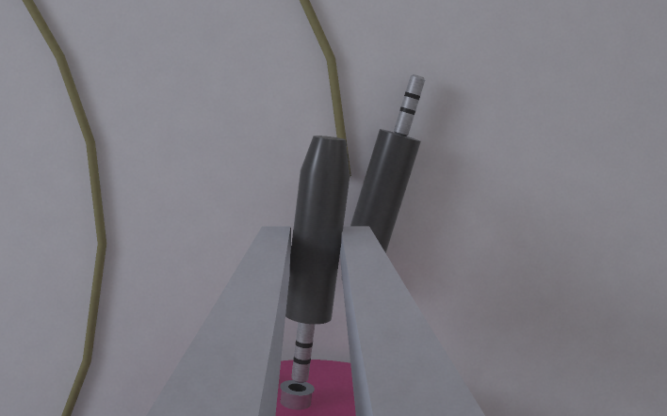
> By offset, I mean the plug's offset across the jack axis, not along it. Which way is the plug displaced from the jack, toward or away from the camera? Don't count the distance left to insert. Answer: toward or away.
toward

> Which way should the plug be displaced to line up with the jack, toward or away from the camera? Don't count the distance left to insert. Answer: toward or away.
away
